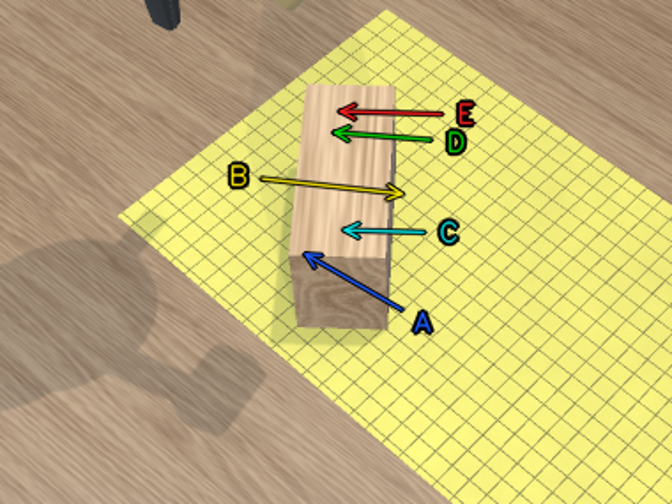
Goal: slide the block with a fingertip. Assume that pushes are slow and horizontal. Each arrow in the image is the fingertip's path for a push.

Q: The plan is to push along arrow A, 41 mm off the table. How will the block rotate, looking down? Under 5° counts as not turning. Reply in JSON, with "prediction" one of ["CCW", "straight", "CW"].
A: {"prediction": "CW"}
